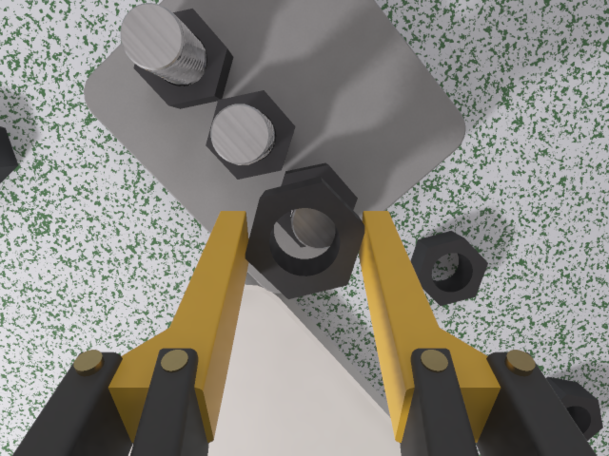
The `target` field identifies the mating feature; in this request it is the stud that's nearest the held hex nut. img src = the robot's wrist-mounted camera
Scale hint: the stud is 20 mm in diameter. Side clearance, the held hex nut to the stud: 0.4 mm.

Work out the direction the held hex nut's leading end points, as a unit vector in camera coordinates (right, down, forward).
[0.00, -0.23, 0.97]

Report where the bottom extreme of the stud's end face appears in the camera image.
(319, 248)

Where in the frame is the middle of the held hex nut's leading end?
(304, 229)

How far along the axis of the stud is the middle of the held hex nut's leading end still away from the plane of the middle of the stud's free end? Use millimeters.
Can't tell exactly from nearly end-on: probably 0 to 13 mm. A look from the side would help.

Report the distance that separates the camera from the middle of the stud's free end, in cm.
13.5 cm

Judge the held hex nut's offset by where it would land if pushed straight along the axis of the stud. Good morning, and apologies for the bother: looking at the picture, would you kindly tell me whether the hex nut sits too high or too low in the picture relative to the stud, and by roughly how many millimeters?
Too low, by 1.8 mm

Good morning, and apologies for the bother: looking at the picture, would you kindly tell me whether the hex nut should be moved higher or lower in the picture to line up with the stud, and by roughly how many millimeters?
Higher, by 1.8 mm

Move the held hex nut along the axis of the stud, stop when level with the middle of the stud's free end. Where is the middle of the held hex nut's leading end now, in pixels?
(304, 227)

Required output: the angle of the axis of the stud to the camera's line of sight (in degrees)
12

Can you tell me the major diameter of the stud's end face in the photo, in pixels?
53

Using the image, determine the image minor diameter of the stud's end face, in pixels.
51

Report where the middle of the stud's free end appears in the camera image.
(319, 222)

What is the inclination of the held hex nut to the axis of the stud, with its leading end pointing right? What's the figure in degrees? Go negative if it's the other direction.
2

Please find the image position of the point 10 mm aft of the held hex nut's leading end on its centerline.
(304, 236)
